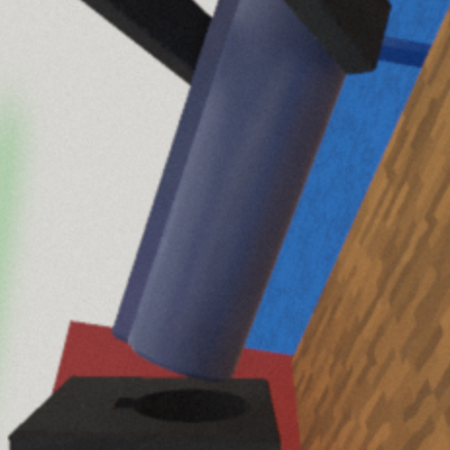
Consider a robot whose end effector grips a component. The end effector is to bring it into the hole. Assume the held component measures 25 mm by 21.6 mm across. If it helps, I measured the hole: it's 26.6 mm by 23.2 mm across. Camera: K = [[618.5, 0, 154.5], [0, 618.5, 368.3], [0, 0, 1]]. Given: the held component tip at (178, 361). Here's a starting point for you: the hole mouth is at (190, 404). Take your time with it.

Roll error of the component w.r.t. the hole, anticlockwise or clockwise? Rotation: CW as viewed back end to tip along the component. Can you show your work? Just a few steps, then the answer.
Across its tip, its midline runs from (127, 340) to (233, 384)
Matched to the hole, that would run from (123, 342) to (234, 381)
So it's rolled about 12° clockwise
So: Clockwise
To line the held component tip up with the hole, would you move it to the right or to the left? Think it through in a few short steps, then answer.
Tip at (178, 361), hole at (190, 404)
Gap along the axis ≈ 8.6 mm
Pushed straight in, it lands at (179, 404)
Its miss has a component of 11.7 px to the left
Scale that way ≈ 5.06 px/mm
Offset = 11.7 / 5.06 = 2.3 mm
So: Right
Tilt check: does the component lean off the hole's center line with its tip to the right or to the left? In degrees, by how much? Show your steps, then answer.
Tip at (178, 361)
50 mm back along its center line: (271, 100)
If it were straight, that would be at (177, 85)
The difference has a component of 94.5 px to the right
At about 5.7 px/mm, that's 94.5 / 5.7 = 16.6 mm
Its back end leans asin(16.6 / 50) = 19° that way, so its tip points to the left
So: Left, 19°
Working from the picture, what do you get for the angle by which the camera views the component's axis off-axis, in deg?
78°
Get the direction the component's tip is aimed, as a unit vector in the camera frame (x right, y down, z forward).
[-0.32, 0.92, 0.23]
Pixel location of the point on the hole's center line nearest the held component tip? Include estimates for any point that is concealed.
(190, 362)
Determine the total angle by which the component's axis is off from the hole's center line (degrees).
19°
